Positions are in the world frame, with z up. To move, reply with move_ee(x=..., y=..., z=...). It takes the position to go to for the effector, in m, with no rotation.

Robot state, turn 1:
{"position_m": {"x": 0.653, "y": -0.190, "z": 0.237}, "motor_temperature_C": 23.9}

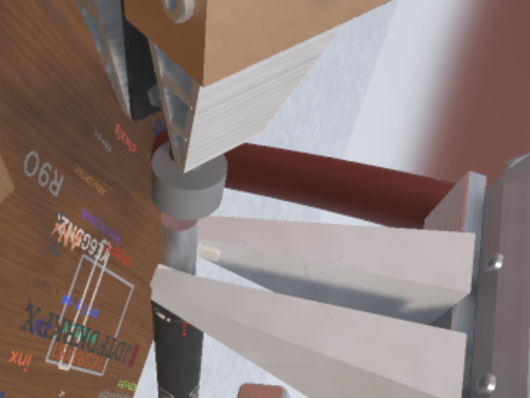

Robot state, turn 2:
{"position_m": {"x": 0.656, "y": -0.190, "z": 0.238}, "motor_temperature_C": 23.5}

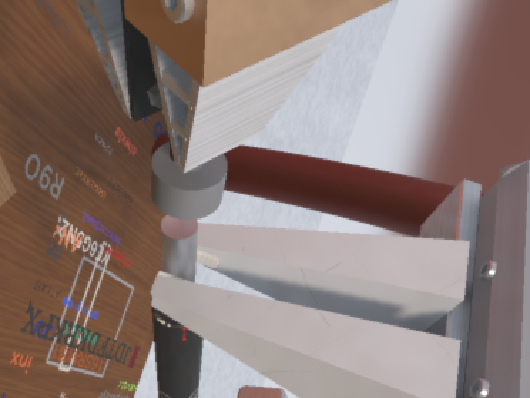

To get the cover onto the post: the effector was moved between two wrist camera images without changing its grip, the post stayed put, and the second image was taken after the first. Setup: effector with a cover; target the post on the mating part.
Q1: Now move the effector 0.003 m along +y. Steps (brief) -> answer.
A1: Now at {"x": 0.656, "y": -0.190, "z": 0.238}
Move by {"x": 0.000, "y": 0.003, "z": 0.000}
x: 0.656 + 0.000 = 0.656
y: -0.190 + 0.003 = -0.187
z: 0.238 + 0.000 = 0.238
=> move_ee(x=0.656, y=-0.187, z=0.238)
